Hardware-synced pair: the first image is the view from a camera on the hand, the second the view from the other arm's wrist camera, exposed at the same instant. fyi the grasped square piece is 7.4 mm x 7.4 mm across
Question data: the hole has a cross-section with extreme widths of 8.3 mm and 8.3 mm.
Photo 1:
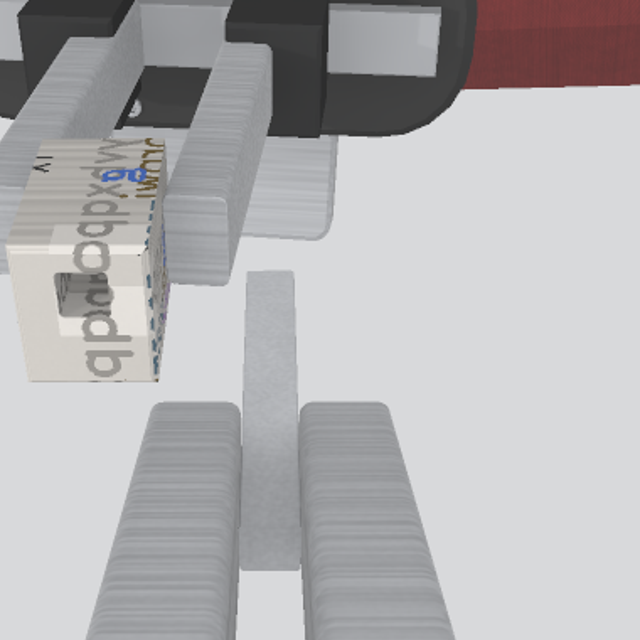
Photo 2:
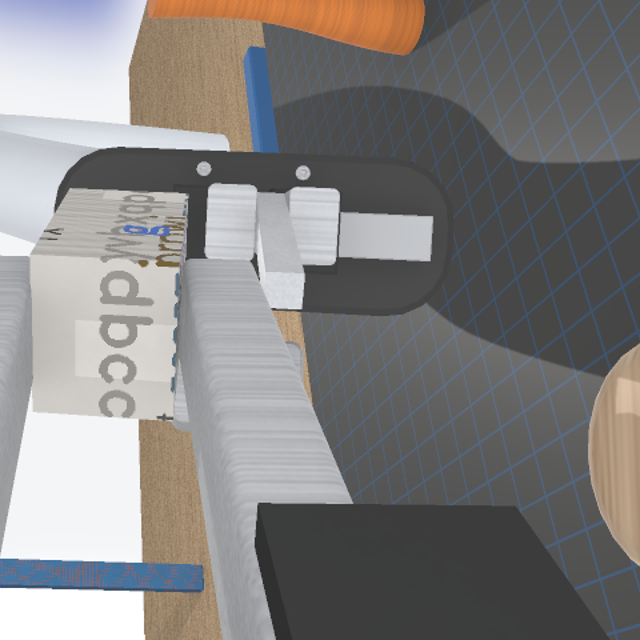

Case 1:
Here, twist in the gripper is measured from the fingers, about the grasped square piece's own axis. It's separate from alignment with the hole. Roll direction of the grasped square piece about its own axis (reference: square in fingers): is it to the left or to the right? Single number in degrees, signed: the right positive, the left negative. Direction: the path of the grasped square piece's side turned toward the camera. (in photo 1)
0
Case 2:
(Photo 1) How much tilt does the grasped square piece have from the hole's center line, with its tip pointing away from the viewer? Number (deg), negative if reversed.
0
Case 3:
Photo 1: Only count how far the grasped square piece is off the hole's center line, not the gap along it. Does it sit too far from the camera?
No.
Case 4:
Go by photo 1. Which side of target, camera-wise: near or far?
Near.
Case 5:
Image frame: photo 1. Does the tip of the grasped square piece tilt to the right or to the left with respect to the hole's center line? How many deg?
0°
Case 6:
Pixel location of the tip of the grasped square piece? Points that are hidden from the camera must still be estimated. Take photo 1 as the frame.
(270, 291)
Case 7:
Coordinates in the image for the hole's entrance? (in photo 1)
(82, 295)
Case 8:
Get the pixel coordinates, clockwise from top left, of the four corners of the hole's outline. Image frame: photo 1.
(53, 273), (106, 272), (111, 317), (59, 318)
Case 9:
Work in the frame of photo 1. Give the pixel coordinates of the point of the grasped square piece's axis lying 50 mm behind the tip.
(270, 505)
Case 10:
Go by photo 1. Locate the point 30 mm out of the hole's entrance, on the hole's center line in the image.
(56, 411)
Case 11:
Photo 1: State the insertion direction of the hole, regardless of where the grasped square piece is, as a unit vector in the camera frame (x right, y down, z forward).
[0.00, -0.64, 0.77]
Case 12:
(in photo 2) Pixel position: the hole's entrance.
(128, 278)
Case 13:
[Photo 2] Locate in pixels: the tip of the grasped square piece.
(283, 290)
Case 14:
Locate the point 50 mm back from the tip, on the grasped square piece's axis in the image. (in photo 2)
(270, 215)
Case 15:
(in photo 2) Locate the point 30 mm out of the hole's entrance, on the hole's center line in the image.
(141, 232)
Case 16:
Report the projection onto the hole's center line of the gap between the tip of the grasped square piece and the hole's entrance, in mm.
0 mm
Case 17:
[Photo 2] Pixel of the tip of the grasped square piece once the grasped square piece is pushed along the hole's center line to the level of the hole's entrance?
(283, 291)
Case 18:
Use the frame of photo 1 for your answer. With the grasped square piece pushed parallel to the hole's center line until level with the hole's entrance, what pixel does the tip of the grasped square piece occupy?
(270, 289)
